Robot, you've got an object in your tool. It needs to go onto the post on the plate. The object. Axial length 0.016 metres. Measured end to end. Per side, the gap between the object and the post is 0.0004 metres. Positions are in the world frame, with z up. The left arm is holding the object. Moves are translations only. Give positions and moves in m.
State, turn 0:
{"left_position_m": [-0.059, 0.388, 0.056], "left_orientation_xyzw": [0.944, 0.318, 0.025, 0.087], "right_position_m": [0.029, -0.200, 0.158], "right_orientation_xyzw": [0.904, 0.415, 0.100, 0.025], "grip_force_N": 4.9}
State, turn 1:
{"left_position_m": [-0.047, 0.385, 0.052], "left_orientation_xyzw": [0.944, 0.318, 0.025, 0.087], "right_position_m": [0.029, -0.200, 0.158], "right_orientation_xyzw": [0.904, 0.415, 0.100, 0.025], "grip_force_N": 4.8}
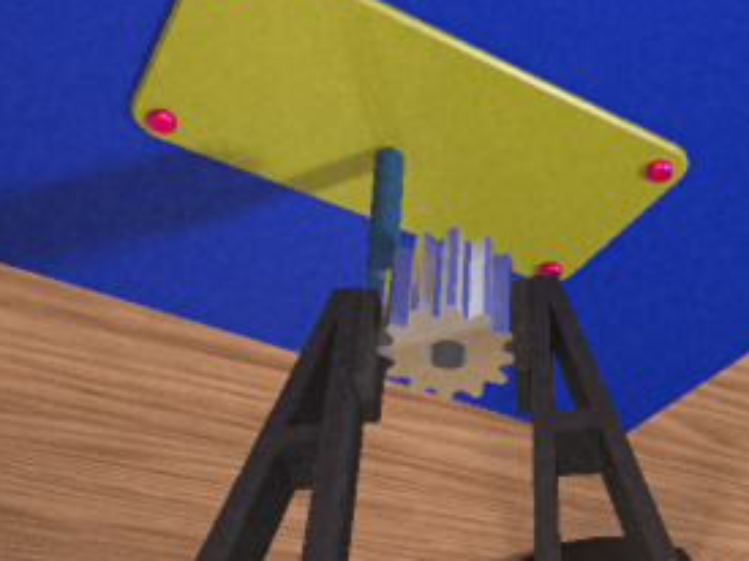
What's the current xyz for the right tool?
[0.029, -0.200, 0.158]
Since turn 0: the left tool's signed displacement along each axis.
[0.012, -0.003, -0.004]
